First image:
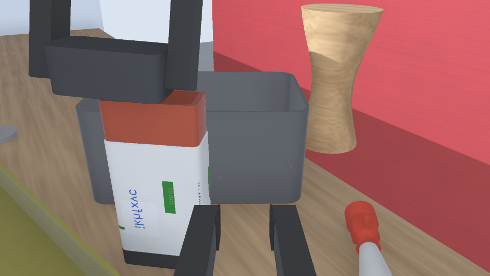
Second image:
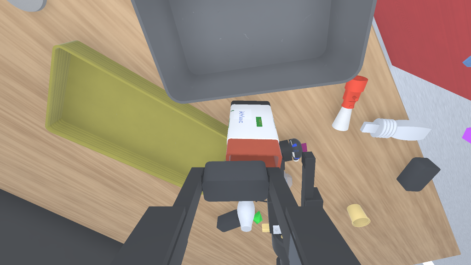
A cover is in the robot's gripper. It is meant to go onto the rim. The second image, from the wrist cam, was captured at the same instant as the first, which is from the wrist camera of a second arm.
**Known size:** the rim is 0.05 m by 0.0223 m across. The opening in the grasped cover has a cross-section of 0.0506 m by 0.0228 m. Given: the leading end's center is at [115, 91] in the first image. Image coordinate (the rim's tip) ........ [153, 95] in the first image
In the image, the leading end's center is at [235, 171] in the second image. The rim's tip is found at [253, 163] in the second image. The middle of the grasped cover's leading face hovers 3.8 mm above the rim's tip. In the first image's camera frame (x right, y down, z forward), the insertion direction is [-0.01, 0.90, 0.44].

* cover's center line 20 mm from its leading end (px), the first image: [111, 50]
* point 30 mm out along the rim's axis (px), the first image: [146, 35]
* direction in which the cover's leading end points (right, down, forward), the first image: [-0.06, 0.90, 0.43]
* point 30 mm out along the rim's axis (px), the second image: [255, 190]
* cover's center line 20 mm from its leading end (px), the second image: [235, 188]
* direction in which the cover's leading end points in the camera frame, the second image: [-0.01, -0.56, 0.83]
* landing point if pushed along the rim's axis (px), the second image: [235, 168]
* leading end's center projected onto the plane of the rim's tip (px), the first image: [116, 98]
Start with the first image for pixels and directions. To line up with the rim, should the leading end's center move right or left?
right
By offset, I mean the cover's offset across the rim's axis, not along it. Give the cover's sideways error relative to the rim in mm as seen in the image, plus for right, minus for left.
-17.7 mm
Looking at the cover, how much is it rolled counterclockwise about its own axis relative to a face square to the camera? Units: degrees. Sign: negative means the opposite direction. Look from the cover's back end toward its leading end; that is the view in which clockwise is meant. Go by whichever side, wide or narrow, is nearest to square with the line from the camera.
-26
